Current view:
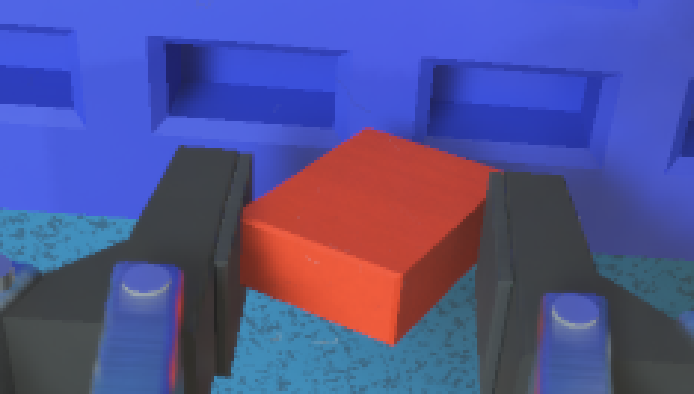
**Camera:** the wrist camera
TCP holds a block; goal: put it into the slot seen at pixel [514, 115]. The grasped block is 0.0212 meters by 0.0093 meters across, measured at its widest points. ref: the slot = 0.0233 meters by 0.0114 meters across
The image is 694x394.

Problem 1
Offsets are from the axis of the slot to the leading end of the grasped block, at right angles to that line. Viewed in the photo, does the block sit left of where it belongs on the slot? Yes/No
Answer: Yes
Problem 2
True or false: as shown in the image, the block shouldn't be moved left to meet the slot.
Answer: True
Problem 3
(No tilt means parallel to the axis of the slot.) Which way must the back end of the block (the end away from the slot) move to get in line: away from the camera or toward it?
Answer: Away from the camera
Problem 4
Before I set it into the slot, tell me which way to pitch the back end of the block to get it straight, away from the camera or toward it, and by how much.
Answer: Away from the camera by 11.8°
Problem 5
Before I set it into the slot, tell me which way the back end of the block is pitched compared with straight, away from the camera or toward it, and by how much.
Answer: Toward the camera by 11.8°
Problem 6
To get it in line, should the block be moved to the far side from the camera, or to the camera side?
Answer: To the camera side, 2.4 mm.
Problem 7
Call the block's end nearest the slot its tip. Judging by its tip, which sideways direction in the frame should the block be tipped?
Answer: Left
